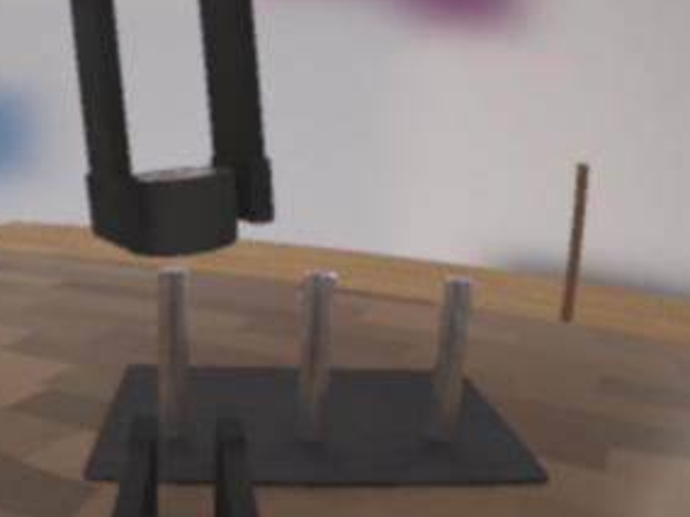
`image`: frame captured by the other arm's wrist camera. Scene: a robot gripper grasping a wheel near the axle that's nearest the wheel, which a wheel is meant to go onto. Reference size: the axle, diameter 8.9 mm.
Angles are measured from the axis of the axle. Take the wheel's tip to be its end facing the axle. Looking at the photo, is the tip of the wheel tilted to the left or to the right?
To the right.
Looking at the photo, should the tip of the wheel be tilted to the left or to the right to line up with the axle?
To the left.
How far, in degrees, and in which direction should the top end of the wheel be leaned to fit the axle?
5° to the right
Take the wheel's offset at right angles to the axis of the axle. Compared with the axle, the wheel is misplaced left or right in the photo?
Right
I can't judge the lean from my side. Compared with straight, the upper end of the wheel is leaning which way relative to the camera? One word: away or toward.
toward
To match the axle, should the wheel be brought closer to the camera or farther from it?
Farther
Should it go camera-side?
No.
